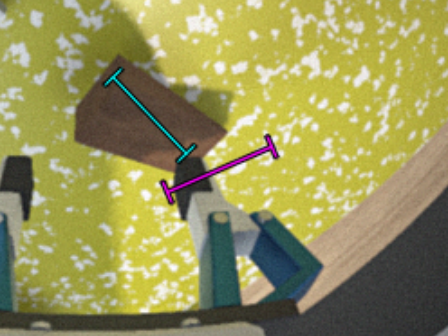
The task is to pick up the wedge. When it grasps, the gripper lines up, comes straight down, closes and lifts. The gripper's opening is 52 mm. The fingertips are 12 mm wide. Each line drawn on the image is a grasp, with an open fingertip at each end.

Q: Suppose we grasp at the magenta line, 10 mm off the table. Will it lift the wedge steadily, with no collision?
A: No
